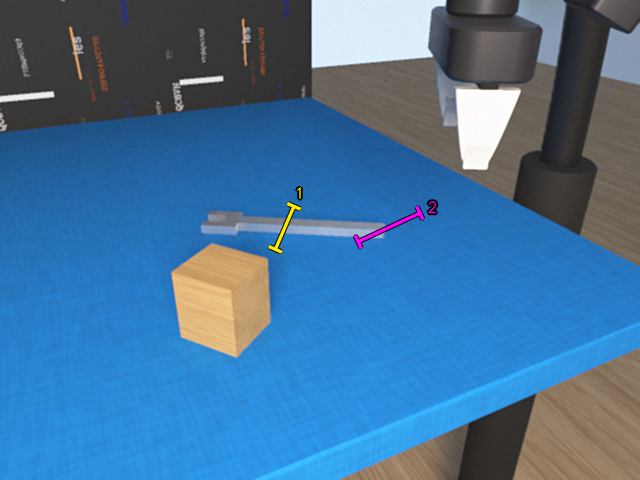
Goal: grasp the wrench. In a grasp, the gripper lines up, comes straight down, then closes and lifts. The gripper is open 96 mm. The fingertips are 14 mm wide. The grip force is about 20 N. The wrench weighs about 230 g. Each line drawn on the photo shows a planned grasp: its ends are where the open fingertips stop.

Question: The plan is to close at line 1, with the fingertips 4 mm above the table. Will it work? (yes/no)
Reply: yes
